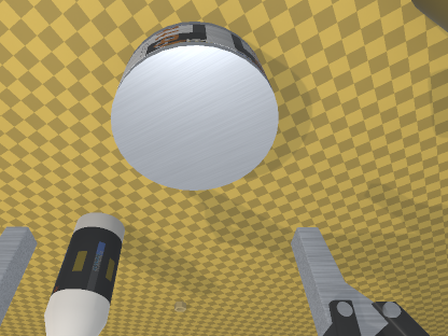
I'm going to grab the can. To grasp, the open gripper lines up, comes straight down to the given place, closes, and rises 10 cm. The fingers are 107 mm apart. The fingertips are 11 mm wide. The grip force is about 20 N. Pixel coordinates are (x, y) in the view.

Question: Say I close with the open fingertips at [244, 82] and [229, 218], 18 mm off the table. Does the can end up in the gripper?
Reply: No.
